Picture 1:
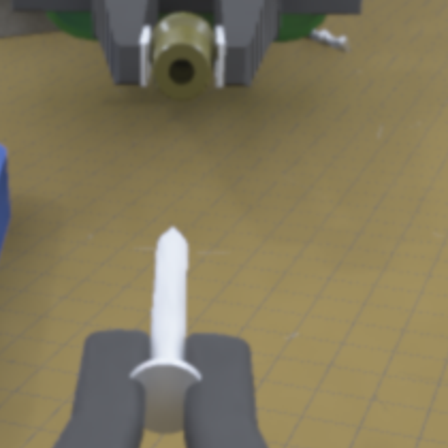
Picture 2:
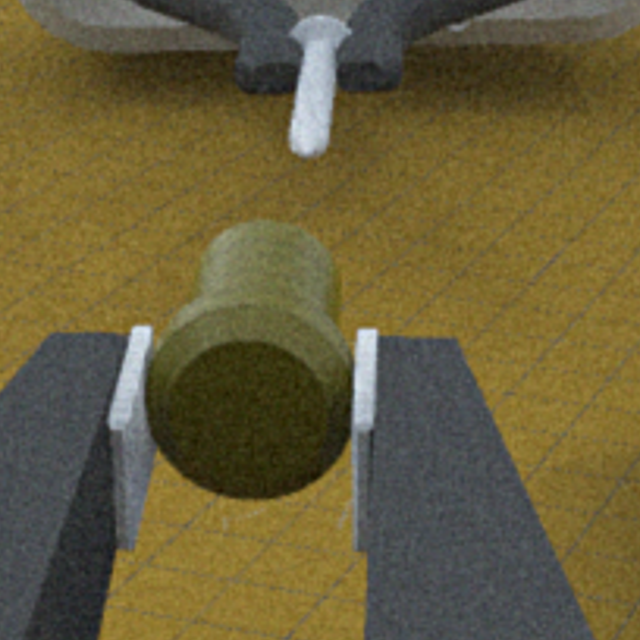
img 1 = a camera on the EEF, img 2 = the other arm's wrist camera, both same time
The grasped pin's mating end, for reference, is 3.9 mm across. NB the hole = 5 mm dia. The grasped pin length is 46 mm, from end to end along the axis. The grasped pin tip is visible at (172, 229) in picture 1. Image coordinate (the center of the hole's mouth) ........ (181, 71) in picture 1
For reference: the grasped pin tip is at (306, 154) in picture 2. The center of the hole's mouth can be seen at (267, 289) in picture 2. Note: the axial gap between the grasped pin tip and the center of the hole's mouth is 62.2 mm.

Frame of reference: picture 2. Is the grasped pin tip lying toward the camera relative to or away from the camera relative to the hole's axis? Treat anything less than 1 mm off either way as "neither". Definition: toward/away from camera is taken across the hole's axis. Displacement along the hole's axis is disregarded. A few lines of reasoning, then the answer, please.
Picture 2: leading end at (306, 154), hole at (267, 289)
Picture 1: leading end at (172, 229), hole at (181, 71)
Let g be the gap along the axis, d the offset away from picture 2's camera, and s the offset to the right in picture 2
s ≈ 1.7 mm
In picture 2 it looks 13.6 mm out along the axis: 0.35 g - 0.94 d + 0.01 s = 13.6
In picture 1 it looks 21.4 mm out along the axis: 0.21 g + 0.96 d + 0.19 s = 21.4
Solving: g = 61.6 mm, d = 8.5 mm
Answer: Away
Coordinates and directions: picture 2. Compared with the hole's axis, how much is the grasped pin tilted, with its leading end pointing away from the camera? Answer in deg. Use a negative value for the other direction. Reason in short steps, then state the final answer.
Leading end at (306, 154)
30 mm back along its center line: (316, 84)
If it were straight, that would be at (317, 72)
The difference has a component of 11.9 px away from the camera
At about 9.04 px/mm, that's 11.9 / 9.04 = 1.3 mm
Its back end leans asin(1.3 / 30) = 2° that way, so its leading end points toward the camera
Answer: -2
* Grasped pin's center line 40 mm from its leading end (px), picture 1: (166, 372)
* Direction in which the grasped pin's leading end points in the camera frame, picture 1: [0.02, -0.47, 0.88]
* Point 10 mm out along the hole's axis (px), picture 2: (274, 245)
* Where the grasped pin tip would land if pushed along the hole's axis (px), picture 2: (275, 397)
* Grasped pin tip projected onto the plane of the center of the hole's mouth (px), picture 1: (178, 117)
